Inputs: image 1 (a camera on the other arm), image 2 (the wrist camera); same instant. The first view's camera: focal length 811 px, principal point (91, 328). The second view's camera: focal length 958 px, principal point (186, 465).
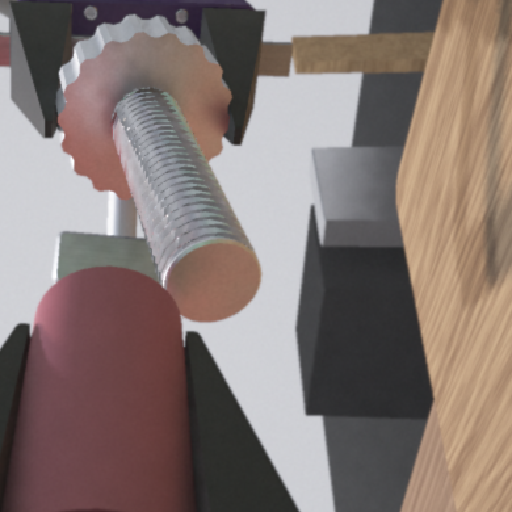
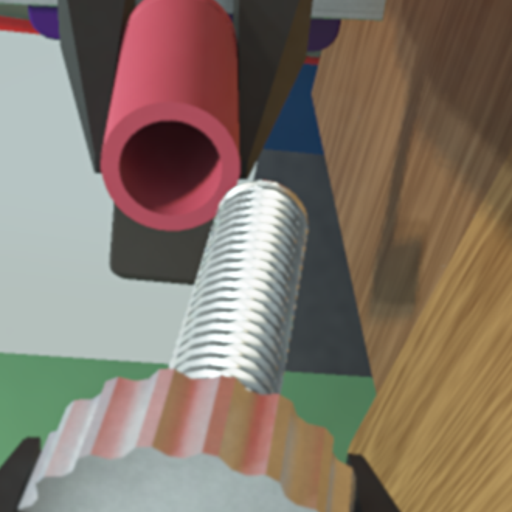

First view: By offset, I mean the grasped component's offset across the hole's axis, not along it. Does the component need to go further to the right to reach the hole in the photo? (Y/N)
N
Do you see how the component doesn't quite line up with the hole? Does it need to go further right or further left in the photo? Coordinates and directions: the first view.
It needs to go further left.
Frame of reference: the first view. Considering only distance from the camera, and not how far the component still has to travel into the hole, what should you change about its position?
Move it farther from the camera
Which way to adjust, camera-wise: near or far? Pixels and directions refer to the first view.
Far.
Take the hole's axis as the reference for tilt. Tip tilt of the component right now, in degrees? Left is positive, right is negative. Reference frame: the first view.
-9°
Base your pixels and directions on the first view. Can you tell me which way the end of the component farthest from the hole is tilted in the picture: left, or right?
Left
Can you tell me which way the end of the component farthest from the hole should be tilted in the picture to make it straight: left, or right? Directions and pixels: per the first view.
Right
